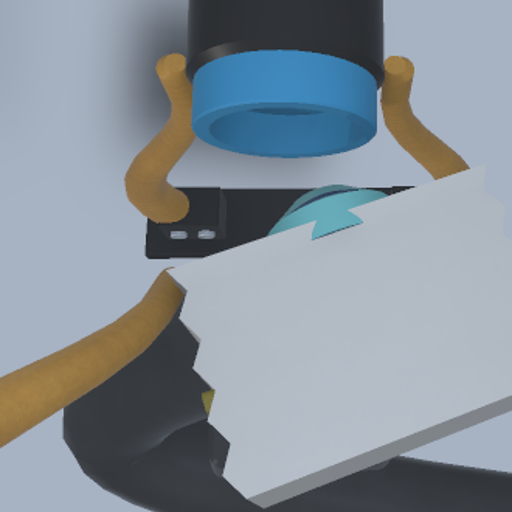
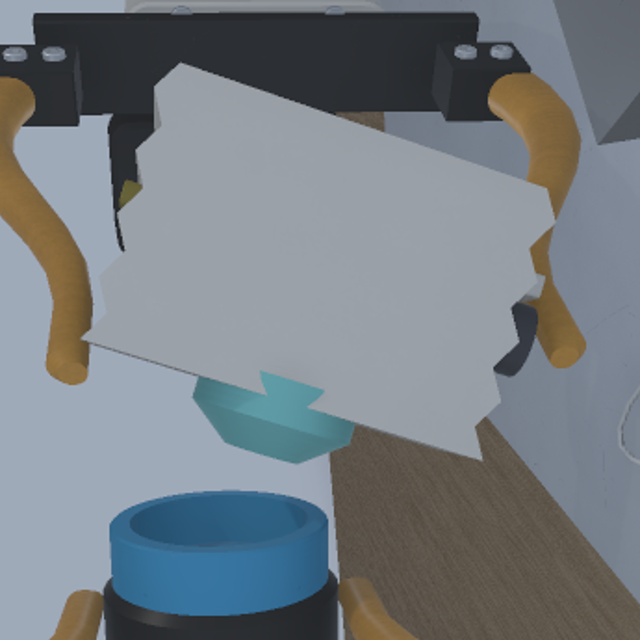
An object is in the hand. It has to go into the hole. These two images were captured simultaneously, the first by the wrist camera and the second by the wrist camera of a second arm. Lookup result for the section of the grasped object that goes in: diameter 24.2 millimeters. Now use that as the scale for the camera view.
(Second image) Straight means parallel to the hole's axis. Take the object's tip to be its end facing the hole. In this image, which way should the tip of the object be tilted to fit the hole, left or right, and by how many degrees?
Right, 18 degrees
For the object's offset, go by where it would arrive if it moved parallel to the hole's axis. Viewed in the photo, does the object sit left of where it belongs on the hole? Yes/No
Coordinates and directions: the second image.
No
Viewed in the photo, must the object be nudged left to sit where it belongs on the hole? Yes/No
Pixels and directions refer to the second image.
Yes
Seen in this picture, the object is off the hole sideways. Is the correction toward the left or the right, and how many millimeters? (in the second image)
Toward the left, 6.6 mm
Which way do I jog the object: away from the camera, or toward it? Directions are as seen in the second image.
away
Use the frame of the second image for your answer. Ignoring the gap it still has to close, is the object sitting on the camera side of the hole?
Yes
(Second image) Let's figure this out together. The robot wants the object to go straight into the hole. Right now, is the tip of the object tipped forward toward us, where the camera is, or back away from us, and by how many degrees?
Forward toward us, 10 degrees.
